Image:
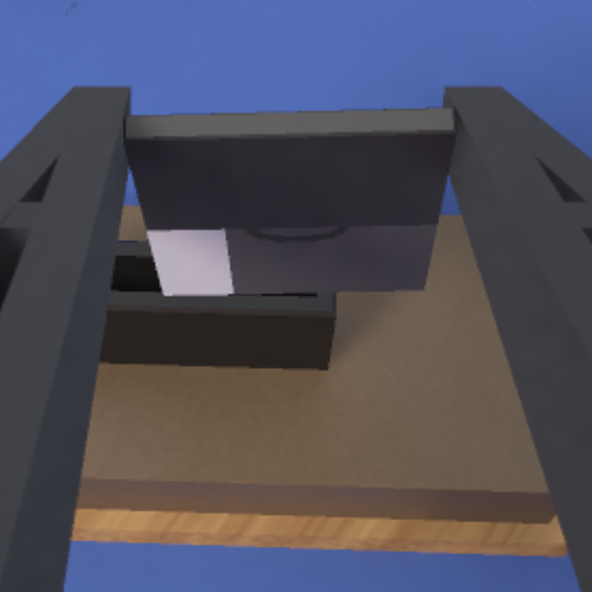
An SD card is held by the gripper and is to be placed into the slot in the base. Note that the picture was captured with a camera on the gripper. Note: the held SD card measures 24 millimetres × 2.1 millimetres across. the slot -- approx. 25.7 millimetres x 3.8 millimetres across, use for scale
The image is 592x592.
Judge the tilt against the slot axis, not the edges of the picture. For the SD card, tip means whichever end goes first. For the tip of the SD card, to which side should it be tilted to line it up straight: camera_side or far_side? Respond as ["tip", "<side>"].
["tip", "camera_side"]
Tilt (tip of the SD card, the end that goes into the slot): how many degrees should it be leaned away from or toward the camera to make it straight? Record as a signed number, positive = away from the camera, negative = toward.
-5°
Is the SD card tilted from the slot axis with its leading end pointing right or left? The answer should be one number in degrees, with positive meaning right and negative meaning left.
3
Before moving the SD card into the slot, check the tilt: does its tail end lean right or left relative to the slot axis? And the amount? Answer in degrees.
3 degrees left
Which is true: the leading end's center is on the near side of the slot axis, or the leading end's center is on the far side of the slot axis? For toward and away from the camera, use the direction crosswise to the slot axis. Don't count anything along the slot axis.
near side
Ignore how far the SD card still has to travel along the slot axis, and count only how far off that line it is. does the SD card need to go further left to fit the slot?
yes
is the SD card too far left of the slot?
no
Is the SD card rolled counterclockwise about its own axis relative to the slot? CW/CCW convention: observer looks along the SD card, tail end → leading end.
yes
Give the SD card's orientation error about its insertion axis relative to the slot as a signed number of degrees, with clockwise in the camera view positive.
-2°
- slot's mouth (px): x=185, y=275
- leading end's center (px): x=293, y=283
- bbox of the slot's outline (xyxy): [52, 253, 317, 297]
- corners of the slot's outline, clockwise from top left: x=57, y=253, x=317, y=261, x=317, y=297, x=52, y=289
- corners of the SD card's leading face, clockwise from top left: x=164, y=275, x=422, y=269, x=424, y=291, x=164, y=296
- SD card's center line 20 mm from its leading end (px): x=290, y=192
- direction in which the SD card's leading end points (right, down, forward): [0.05, 0.50, 0.86]
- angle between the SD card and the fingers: 49 degrees
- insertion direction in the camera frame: [0.00, 0.57, 0.82]
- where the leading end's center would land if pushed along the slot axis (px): x=291, y=310
